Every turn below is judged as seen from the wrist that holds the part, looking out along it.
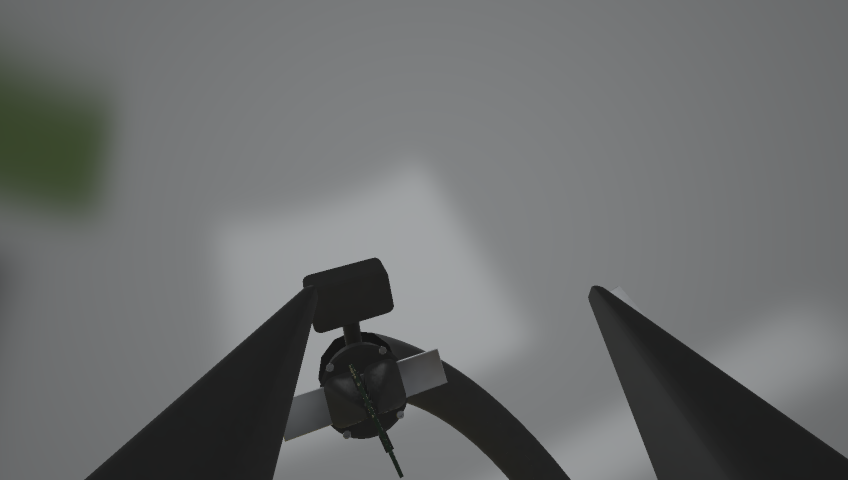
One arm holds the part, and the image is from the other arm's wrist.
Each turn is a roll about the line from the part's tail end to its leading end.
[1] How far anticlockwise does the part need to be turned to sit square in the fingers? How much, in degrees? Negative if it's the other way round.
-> 10
